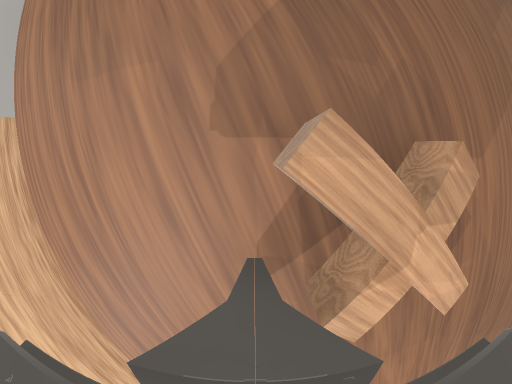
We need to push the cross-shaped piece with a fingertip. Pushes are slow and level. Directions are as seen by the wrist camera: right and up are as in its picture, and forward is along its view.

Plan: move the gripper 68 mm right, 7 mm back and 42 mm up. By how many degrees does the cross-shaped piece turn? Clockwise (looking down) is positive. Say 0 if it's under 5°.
34

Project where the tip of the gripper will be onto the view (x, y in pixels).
[403, 177]

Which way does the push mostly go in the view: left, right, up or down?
right

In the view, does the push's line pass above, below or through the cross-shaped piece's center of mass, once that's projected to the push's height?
Above it
